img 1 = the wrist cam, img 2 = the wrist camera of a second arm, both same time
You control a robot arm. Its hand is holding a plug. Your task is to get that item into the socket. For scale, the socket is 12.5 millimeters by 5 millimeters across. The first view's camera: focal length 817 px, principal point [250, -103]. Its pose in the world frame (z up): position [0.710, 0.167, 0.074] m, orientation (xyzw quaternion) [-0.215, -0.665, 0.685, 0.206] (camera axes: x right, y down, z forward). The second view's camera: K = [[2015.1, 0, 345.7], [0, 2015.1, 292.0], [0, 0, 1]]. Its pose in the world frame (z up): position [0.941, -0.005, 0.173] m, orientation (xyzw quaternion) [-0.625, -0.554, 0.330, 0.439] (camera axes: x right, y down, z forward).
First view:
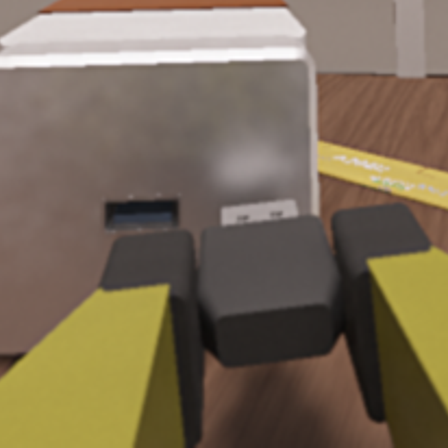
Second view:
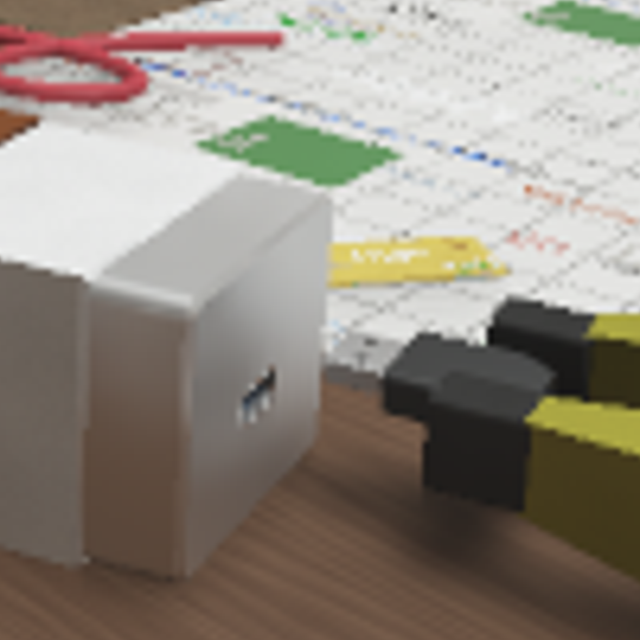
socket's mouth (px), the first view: [142, 214]
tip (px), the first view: [259, 217]
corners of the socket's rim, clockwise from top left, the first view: [104, 201], [179, 198], [179, 228], [104, 231]
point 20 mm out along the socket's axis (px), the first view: [131, 265]
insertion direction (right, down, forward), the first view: [-0.06, 0.02, 1.00]
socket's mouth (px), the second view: [258, 395]
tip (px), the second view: [335, 354]
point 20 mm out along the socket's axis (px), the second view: [371, 423]
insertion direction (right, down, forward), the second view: [-0.93, -0.21, 0.31]
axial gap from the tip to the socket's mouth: 5.8 mm
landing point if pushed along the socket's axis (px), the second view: [304, 346]
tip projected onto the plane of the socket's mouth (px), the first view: [257, 204]
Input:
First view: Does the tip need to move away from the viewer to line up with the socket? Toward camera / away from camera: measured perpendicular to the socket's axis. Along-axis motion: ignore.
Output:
yes
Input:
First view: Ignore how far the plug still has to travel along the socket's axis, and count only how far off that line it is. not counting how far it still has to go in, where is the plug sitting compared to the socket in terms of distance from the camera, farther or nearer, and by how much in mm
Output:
nearer, 1.6 mm
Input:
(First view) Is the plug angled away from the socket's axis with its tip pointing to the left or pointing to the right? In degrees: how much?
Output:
1 deg right
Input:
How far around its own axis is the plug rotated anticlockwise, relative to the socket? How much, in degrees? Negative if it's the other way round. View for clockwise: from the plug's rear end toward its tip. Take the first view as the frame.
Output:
5
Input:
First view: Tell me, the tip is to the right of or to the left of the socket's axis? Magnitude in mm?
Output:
19.3 mm right
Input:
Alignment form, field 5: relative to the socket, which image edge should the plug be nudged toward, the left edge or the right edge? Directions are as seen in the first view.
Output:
Left edge
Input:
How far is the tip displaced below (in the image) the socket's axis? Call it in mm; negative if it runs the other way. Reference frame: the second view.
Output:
-9.7
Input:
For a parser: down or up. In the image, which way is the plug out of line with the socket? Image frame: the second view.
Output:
up
